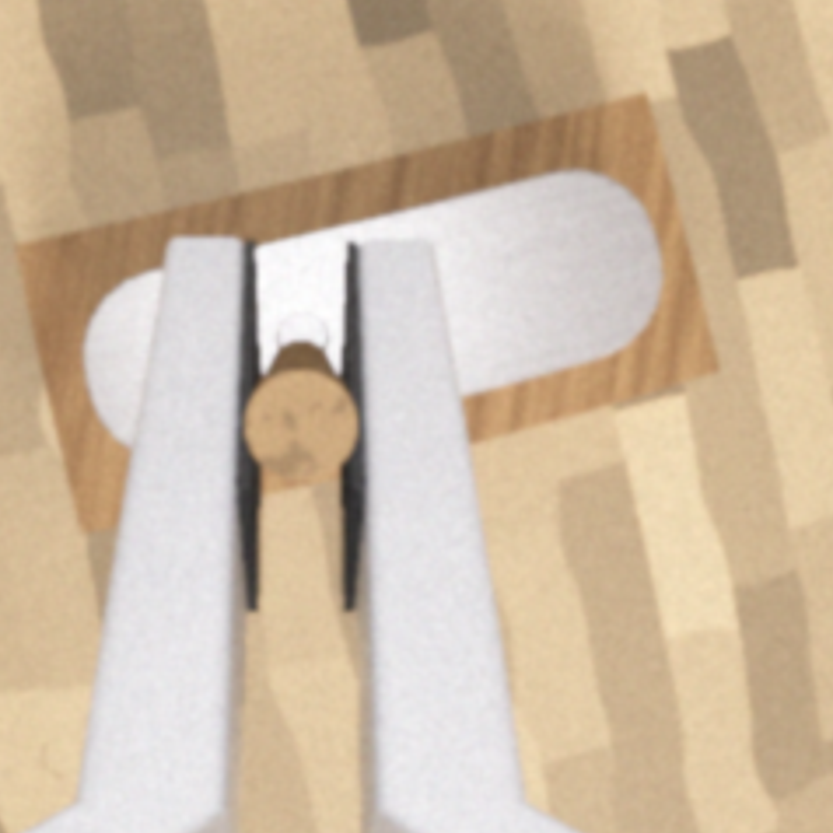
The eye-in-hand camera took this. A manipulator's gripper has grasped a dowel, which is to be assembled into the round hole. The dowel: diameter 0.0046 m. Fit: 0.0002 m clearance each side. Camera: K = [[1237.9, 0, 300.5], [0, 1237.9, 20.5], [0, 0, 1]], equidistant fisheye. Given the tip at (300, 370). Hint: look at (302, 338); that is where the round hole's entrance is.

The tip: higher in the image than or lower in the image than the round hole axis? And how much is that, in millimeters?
Lower, 1 mm

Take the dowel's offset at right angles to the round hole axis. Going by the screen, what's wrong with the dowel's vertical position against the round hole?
It's low
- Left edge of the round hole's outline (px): (277, 338)
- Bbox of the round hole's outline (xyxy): [277, 313, 326, 362]
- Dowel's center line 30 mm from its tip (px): (301, 408)
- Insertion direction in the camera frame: [0.00, 0.22, 0.97]
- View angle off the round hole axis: 2°

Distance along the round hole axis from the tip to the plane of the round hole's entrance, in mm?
Hard to tell from nearly end-on: about 35 to 49 mm. A look from the side would settle it.
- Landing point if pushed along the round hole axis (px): (300, 349)
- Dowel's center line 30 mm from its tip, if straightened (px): (300, 406)
